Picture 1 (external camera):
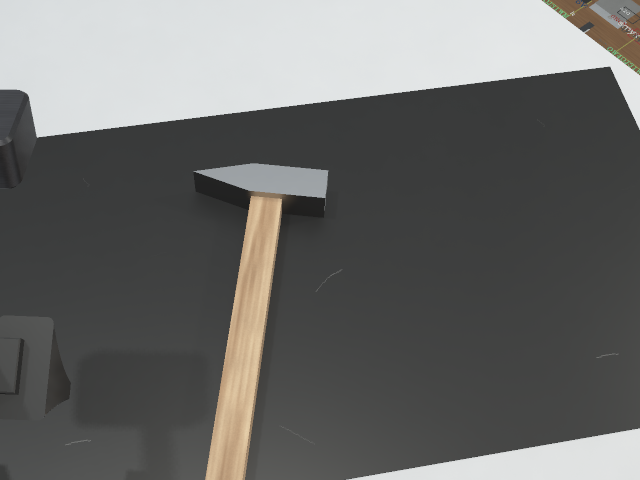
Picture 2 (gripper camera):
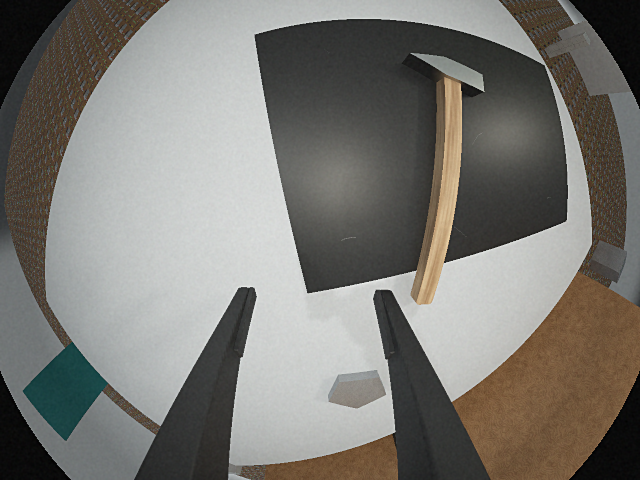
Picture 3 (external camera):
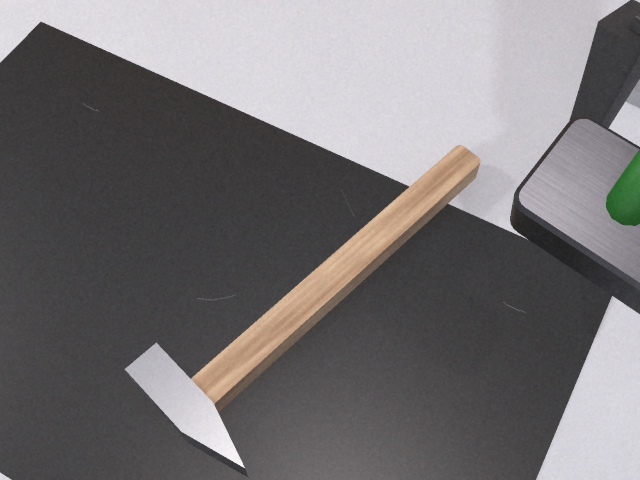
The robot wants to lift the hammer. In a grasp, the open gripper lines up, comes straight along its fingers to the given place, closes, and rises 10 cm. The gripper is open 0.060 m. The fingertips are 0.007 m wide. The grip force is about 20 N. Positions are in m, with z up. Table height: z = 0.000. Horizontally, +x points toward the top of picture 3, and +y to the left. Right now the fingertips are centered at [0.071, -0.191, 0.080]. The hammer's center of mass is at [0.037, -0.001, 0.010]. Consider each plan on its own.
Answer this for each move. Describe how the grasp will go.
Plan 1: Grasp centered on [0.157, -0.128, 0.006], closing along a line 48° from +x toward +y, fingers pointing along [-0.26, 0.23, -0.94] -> It swings in the fingers, since they grip too far from its center of mass.
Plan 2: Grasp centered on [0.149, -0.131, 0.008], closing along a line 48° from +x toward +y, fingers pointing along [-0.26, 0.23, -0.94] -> It swings in the fingers, since they grip too far from its center of mass.
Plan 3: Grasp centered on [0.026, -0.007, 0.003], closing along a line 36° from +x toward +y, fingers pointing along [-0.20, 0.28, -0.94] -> It's held firmly, and lifts cleanly.
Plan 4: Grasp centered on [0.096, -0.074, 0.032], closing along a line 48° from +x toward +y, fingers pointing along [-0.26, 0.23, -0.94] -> The fingers miss it, and close on air.
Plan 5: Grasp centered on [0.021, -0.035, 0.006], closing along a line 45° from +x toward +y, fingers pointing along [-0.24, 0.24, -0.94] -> A finger hits the hammer on the way in.
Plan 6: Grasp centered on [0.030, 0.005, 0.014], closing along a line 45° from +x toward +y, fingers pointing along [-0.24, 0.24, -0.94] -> A finger hits the hammer on the way in.
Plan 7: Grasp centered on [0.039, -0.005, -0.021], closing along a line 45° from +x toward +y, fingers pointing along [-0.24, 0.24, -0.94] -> A finger hits the table on the way in.
